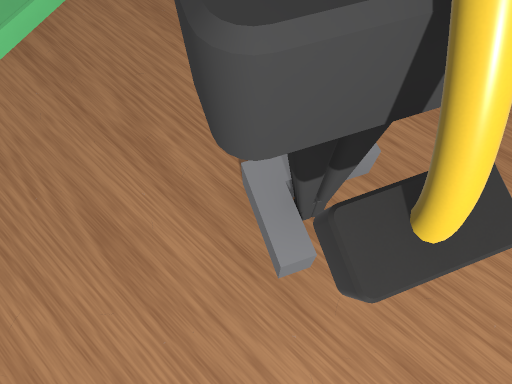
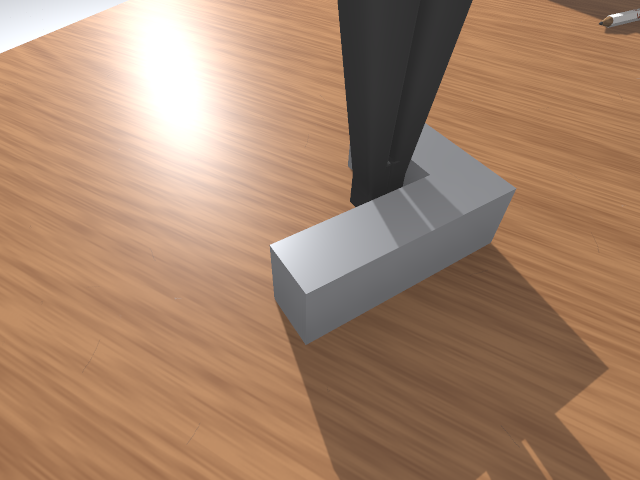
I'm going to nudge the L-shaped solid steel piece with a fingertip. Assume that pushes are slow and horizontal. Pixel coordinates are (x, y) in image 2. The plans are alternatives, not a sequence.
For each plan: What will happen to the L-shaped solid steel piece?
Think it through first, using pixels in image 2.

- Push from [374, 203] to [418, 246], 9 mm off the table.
Center of mass: [398, 210]
Looking along the push, its line passes 1 mm right of the center of mass.
That leaves almost no lever to turn it.
Answer: It slides along with almost no turn.

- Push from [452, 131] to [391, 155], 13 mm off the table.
Center of mass: [398, 210]
Looking along the push, its line passes 35 mm right of the center of mass.
Pushing on the right turns it counterclockwise.
Answer: It slides, and turns counterclockwise by about 15° (seen from above).

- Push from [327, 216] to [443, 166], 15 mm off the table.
Center of mass: [398, 210]
Looking along the push, its line passes 13 mm left of the center of mass.
Pushing on the left turns it clockwise.
Answer: It slides, and turns clockwise by about 15° (seen from above).

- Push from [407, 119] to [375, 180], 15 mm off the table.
Center of mass: [398, 210]
Looking along the push, its line passes 15 mm right of the center of mass.
Pushing on the right turns it counterclockwise.
Answer: It slides, and turns counterclockwise by about 25° (seen from above).

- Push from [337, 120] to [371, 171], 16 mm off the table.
Center of mass: [398, 210]
The line of the push goes through the center of mass.
That leaves almost no lever to turn it.
Answer: It slides along with almost no turn.
